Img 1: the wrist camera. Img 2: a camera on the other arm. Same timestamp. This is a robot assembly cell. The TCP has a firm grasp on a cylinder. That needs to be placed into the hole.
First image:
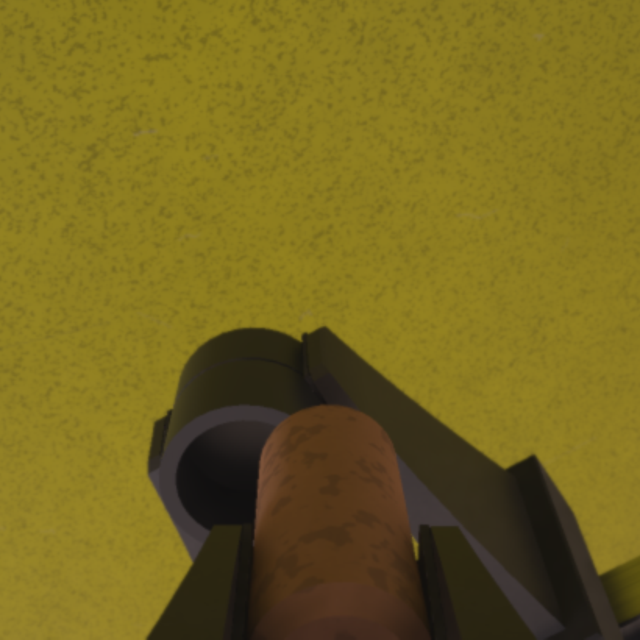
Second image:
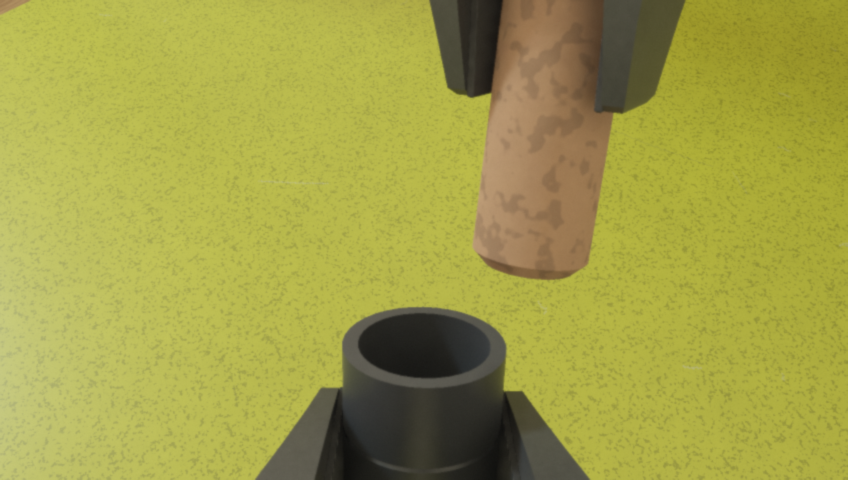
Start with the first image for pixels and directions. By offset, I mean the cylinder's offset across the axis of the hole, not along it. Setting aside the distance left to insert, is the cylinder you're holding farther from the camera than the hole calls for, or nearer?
Nearer

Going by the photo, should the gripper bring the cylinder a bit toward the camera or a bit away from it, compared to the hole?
A bit away from the camera, 10.9 mm.

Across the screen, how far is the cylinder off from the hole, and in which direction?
10.4 mm to the right

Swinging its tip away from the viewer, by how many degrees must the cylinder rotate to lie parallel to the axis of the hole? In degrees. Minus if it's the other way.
-7

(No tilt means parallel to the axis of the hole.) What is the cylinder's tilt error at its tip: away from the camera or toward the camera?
The tip is off by 7° away from the camera.

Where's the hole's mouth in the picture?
(247,481)

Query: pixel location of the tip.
(328,461)

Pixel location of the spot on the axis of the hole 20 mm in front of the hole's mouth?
(238,577)

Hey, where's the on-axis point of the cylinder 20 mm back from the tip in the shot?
(332,544)

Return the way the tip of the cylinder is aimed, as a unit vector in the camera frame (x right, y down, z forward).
[-0.03, -0.27, 0.96]

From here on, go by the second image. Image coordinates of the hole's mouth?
(424,342)

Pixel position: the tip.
(528,265)

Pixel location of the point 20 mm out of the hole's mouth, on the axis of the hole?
(428,212)

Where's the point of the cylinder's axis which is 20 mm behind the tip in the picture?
(548,127)

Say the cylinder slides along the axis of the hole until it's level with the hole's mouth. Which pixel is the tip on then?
(521,334)

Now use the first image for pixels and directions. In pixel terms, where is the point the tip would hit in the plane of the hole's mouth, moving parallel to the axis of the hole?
(326,414)

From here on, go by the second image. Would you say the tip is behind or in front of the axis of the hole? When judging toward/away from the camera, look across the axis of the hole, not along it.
Behind

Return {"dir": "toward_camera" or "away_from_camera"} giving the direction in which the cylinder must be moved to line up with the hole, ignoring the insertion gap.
{"dir": "toward_camera"}
